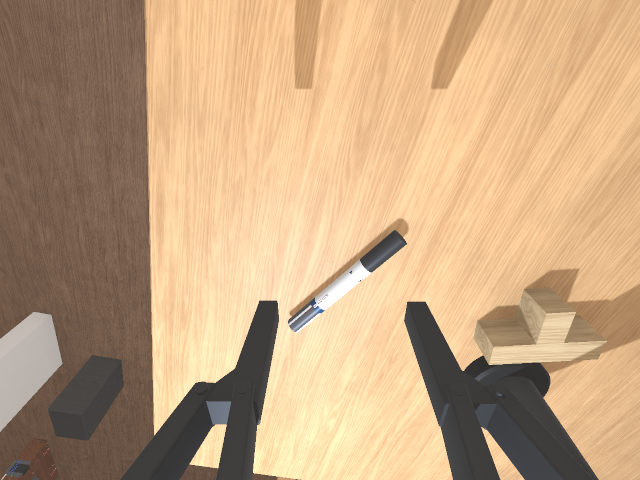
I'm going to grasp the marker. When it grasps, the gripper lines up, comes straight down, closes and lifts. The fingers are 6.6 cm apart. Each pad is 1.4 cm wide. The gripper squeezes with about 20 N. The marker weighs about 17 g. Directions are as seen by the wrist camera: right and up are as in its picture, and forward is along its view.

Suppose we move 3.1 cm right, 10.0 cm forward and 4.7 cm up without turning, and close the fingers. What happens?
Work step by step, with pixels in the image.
Open fingertips: (331, 228) and (409, 228)
Their height above the table: 0.7 cm
Way in: clear.
The fingers overlap it by 0.9 cm from their tips.
They meet a corner or a slope.
That's too steep for friction to hold.
Answer: It slips out as the fingers close.

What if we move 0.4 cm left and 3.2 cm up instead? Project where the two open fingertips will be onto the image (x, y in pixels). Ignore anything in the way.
(270, 248) and (397, 249)

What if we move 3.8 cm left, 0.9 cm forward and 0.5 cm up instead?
(211, 298) and (331, 298)

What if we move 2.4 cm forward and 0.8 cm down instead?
(284, 315) and (394, 315)

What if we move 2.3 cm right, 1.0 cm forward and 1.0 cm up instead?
(321, 288) and (441, 289)
